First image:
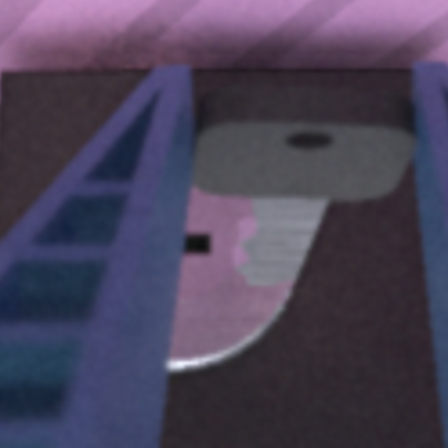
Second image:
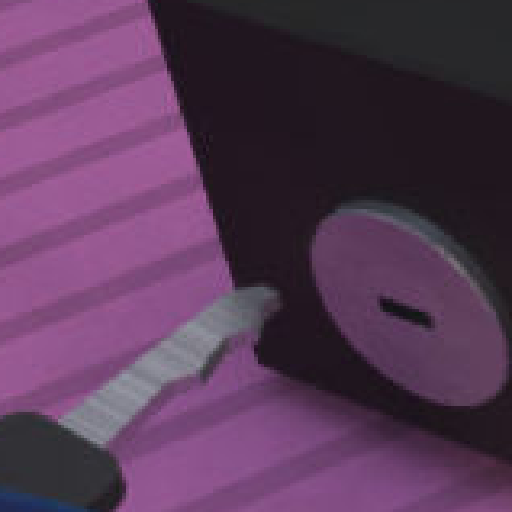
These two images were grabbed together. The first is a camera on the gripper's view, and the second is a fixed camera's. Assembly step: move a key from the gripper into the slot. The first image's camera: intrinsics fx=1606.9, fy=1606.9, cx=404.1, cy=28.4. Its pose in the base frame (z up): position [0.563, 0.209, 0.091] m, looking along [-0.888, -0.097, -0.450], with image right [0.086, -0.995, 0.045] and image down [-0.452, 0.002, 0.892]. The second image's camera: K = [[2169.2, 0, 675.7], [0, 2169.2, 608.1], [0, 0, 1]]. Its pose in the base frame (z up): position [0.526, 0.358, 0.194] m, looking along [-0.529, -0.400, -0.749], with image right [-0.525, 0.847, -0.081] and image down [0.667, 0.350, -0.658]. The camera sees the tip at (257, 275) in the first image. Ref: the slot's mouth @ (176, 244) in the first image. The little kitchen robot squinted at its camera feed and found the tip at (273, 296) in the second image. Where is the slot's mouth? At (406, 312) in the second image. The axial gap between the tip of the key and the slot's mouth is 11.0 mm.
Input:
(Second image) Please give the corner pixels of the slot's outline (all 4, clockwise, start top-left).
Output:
(377, 294), (431, 314), (435, 331), (381, 311)
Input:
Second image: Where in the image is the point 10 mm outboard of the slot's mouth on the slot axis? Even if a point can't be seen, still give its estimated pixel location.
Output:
(354, 364)
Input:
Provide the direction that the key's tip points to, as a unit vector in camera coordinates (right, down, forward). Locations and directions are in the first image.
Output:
[-0.18, 0.43, 0.89]
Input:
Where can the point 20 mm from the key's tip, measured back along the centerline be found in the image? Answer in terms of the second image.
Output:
(144, 395)
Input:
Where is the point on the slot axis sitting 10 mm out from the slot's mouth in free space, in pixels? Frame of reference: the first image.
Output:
(173, 213)
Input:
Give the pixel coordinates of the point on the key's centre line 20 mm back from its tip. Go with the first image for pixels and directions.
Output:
(277, 215)
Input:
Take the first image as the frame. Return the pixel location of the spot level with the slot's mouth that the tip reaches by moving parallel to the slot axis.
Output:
(257, 306)
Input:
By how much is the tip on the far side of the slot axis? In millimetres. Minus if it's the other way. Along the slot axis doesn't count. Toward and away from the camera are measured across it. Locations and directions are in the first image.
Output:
-8.1
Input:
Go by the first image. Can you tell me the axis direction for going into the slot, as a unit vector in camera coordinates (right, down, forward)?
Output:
[-0.09, 0.45, 0.89]
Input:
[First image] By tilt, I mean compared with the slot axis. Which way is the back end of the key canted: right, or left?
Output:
It's canted right.
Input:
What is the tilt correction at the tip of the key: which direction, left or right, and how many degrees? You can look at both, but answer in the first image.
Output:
Right, 5.2°
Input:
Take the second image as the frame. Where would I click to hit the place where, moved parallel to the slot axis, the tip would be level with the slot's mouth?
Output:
(332, 239)
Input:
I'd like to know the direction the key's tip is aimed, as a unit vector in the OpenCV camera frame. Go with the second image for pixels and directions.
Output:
[0.60, -0.61, 0.51]
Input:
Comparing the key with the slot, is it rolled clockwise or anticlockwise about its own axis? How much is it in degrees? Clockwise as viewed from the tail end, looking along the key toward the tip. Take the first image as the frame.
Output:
0.6 degrees clockwise
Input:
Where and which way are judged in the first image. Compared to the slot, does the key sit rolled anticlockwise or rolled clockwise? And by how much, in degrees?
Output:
0.6 degrees clockwise
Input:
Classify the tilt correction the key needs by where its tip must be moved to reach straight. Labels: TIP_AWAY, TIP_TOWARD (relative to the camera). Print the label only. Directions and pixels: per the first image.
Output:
TIP_TOWARD
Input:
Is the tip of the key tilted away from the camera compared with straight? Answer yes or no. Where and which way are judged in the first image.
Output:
yes
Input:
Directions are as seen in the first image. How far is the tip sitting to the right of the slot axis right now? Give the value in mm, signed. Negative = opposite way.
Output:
8.7
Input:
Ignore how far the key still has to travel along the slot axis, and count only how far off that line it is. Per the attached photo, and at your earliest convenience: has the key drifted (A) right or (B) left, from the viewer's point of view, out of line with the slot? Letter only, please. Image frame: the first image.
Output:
A
